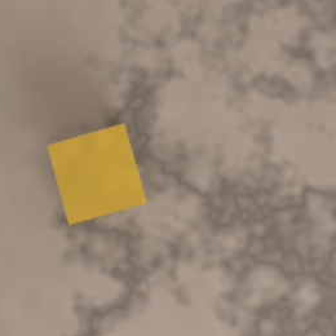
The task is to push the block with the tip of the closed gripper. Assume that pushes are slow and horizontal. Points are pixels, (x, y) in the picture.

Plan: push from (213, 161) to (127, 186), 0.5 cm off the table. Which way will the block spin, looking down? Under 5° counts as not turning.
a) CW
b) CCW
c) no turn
a

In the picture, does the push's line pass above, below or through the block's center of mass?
Below it

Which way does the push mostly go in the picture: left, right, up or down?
left
